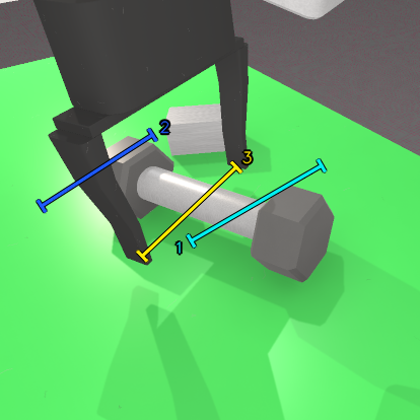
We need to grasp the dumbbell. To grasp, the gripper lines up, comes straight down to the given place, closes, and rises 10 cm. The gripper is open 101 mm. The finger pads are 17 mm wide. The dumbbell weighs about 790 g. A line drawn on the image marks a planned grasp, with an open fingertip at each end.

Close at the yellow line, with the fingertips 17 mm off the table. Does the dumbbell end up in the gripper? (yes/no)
yes
